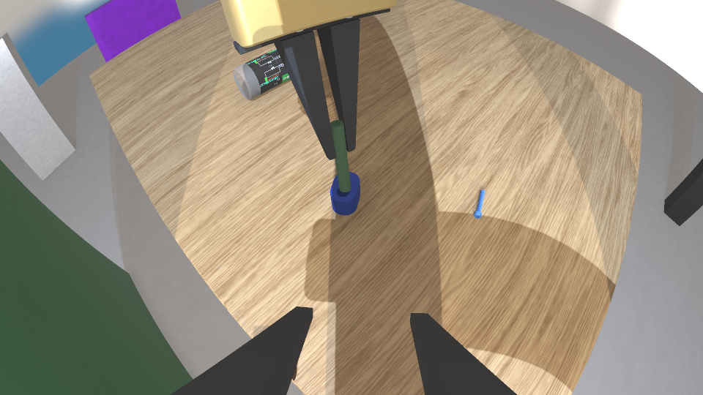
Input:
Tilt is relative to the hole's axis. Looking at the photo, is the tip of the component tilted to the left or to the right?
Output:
To the right.
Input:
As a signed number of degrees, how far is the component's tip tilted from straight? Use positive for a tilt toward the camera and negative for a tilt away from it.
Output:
+7°
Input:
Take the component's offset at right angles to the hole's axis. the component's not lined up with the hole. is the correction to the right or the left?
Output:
to the left
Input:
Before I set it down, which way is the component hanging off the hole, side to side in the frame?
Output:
Right
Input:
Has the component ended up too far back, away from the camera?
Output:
Yes
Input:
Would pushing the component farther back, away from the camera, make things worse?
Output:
Yes
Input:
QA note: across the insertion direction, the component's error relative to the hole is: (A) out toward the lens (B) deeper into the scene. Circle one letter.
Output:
B
